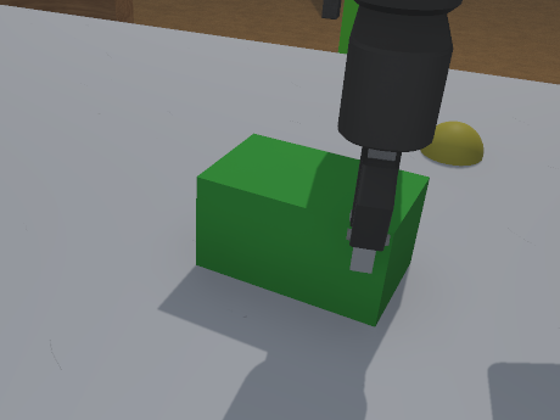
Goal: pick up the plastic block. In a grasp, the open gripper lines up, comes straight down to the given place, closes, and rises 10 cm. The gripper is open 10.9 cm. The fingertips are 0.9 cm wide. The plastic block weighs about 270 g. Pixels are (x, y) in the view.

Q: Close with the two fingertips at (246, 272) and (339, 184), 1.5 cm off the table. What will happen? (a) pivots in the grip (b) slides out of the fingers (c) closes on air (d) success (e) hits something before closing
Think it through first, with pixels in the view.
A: Way in: clear.
The fingers overlap it by 3.6 cm from their tips.
Width at the pads: 6.1 cm
Once gripped, the pads press on it head-on.
Weight: about 270 g
Center of mass: (309, 222), 1.1 cm horizontally from the middle of where it's gripped
The pads can hold that.
Answer: d
